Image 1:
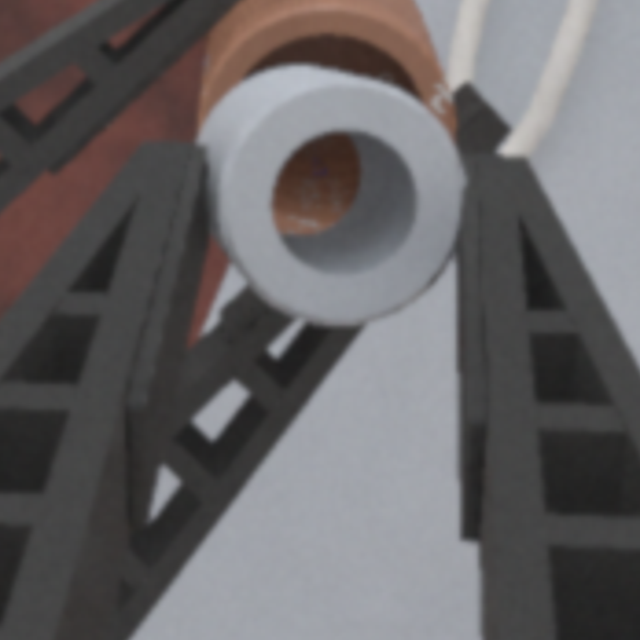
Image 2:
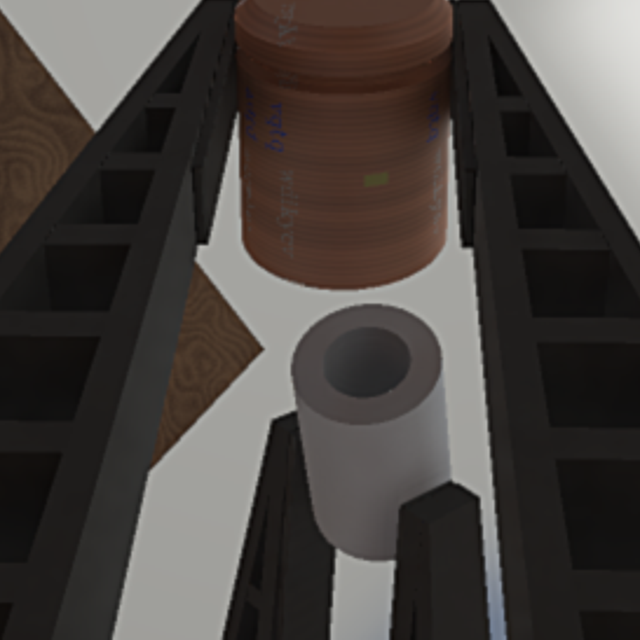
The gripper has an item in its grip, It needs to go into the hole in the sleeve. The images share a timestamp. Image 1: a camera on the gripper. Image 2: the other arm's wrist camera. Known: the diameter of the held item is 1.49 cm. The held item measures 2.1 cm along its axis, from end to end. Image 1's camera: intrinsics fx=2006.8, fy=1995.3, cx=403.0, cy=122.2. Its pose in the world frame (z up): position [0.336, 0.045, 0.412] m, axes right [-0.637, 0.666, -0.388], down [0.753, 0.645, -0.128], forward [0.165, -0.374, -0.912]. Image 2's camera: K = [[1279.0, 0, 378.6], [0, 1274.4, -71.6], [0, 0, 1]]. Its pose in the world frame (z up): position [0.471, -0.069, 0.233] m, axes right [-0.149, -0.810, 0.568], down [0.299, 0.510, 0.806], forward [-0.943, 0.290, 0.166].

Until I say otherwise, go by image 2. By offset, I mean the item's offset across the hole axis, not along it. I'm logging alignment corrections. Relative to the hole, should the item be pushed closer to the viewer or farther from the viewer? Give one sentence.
It should be pushed farther from the viewer.
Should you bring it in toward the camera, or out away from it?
Out away from it
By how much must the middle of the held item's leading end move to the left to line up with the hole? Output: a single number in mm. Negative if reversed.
2.1
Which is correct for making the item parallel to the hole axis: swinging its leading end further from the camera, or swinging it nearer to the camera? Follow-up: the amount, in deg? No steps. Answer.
further, 13°
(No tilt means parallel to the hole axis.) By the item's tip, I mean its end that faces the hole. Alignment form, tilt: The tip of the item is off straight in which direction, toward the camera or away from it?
The tip is off straight by 13° toward the camera.
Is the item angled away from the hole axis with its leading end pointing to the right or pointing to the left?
left
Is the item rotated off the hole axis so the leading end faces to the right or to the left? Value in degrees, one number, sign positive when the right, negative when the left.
-5
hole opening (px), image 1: [327, 130]
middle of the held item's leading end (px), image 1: [299, 172]
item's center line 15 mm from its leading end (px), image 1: [329, 192]
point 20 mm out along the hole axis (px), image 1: [337, 212]
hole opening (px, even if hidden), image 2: [344, 234]
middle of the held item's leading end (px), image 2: [366, 361]
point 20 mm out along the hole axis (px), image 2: [344, 409]
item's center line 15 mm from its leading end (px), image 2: [378, 460]
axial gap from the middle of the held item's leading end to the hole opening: 13.4 mm
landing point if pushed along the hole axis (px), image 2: [367, 241]
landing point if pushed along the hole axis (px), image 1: [296, 121]
